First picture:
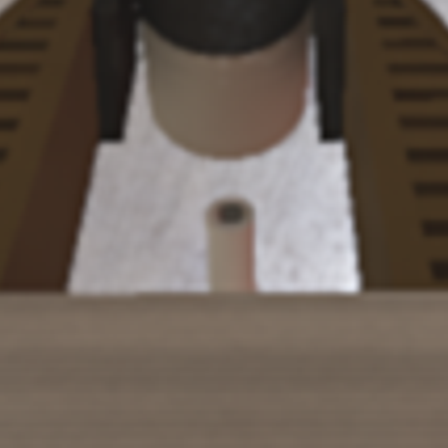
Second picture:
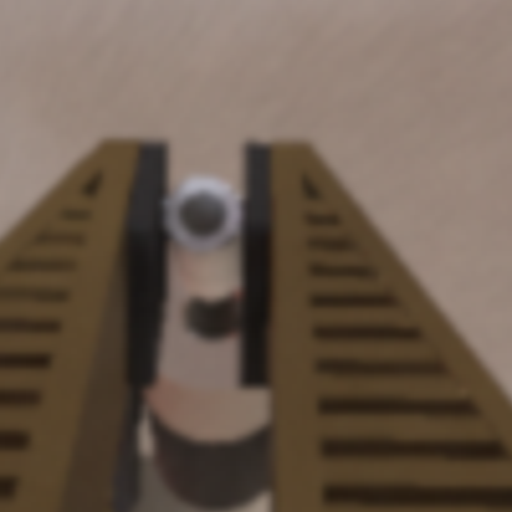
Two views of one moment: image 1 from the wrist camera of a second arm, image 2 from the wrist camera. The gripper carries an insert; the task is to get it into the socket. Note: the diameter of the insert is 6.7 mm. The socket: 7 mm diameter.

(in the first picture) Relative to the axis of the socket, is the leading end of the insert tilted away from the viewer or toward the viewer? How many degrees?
Away, 15 deg
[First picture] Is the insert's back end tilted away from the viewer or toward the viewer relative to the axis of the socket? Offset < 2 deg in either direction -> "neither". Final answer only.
Toward
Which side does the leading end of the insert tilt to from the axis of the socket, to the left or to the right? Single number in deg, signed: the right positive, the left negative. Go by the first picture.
1
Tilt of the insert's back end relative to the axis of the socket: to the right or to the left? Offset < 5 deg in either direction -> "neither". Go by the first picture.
neither
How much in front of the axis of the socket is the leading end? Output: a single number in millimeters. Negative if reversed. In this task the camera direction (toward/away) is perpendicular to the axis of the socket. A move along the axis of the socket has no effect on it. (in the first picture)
3.8
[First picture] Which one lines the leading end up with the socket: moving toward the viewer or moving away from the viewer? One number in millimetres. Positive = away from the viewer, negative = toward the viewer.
3.8
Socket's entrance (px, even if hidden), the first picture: x=228, y=92
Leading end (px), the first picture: x=230, y=213
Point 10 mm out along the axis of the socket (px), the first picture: x=230, y=140
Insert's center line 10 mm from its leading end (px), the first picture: x=232, y=268
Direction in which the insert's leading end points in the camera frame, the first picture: [-0.01, -0.85, -0.52]
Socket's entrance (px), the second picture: x=213, y=311
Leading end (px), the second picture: x=211, y=266
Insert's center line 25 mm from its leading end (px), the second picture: x=204, y=220
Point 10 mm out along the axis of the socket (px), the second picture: x=212, y=276
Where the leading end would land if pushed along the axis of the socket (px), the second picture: x=213, y=341
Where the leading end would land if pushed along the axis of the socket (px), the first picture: x=227, y=118
